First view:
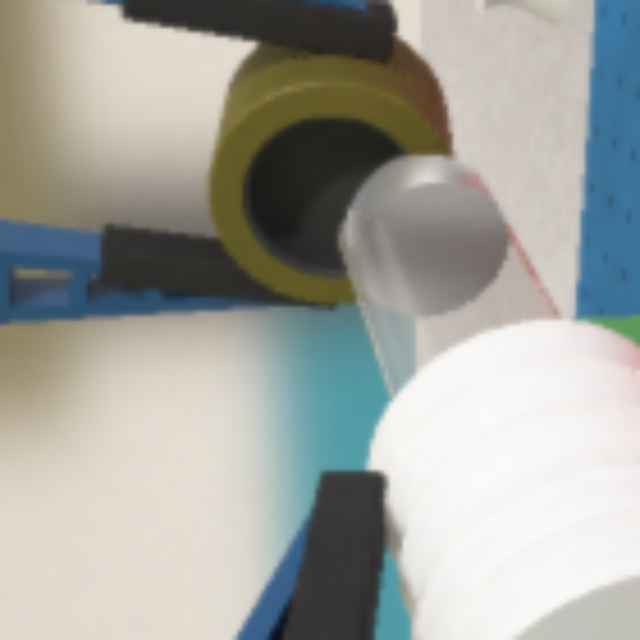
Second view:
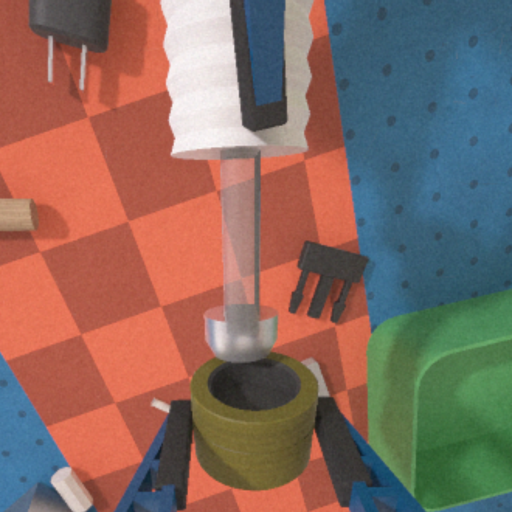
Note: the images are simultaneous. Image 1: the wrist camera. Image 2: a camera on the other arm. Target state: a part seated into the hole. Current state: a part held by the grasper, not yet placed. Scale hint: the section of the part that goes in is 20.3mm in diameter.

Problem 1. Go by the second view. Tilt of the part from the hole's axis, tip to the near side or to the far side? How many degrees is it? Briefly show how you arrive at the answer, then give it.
If it were straight, the part would be seen about 59° from end-on
It's seen about 70° from end-on
Its tail end leans 70 - 59 = 11° to the far side, so its tip points to the near side
So: Near side, 11°
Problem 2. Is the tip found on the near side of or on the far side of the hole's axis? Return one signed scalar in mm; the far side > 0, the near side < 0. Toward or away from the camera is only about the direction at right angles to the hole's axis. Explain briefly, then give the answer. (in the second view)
The second view: tip at (241, 352), hole at (253, 381)
The first view: tip at (412, 206), hole at (334, 200)
Let g be the gap along the axis, d the offset away from the second view's camera, and s the offset to the right in the second view
s ≈ -3.5 mm
In the second view it looks 8.2 mm out along the axis: 0.82 g + 0.57 d + 0.01 s = 8.2
In the first view it looks 10.6 mm across the axis (right is positive): 0.98 d - 0.21 s = 10.6
Solving: g = 3.0 mm, d = 10.1 mm
So: 10.1
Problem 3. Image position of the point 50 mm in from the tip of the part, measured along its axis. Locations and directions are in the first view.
(519, 443)
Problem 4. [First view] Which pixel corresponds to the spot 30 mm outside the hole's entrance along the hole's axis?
(330, 321)
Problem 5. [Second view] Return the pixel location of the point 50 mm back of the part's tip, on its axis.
(239, 157)
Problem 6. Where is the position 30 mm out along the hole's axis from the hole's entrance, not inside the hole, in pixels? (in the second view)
(256, 274)
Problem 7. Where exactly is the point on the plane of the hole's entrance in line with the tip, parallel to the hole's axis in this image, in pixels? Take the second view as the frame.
(241, 361)
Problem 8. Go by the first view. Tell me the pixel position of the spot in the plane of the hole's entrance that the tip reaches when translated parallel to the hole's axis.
(411, 195)
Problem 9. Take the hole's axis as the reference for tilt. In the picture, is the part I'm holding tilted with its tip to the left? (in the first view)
Yes
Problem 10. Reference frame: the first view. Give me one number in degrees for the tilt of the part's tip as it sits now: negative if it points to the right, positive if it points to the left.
+11°
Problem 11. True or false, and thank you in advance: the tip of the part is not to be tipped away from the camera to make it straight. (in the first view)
False
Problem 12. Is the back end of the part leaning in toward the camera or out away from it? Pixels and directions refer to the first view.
away
